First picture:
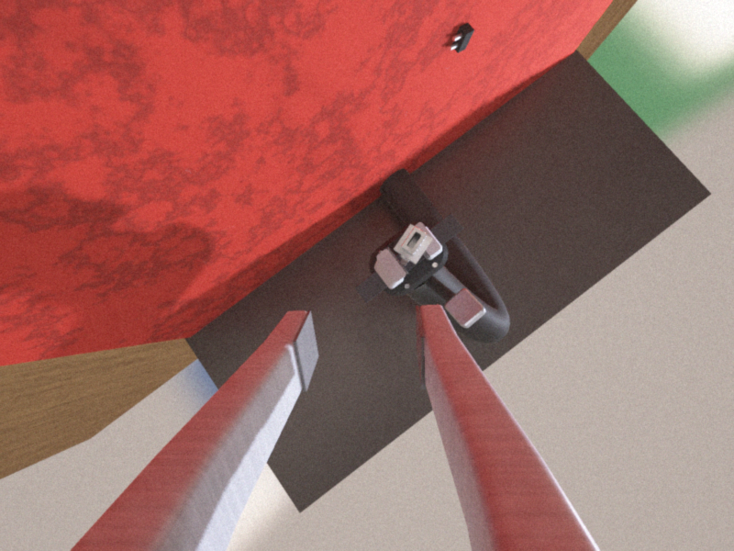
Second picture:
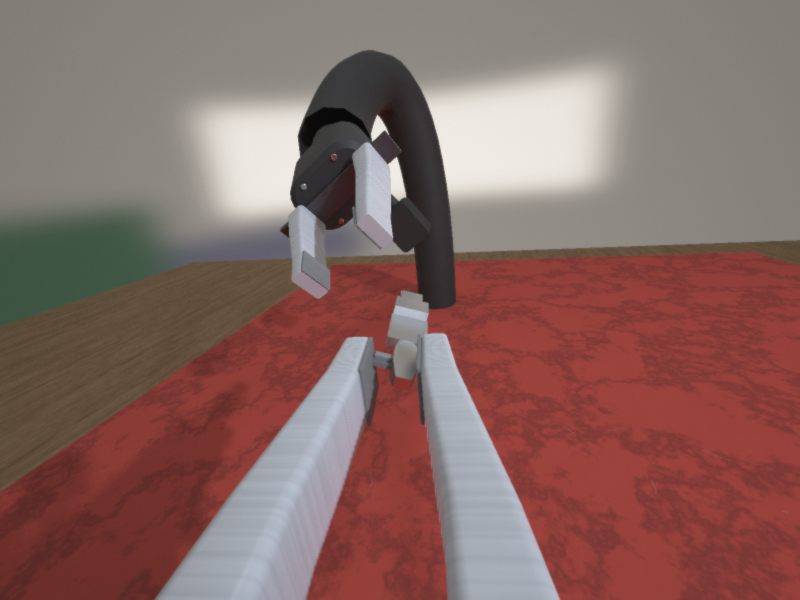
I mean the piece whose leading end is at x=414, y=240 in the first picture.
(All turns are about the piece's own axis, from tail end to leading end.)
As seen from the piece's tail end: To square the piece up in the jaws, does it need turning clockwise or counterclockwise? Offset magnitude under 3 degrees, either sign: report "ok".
Counterclockwise
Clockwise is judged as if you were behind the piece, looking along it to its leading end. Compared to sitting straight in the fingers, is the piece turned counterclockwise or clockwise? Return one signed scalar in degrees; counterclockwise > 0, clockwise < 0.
-18
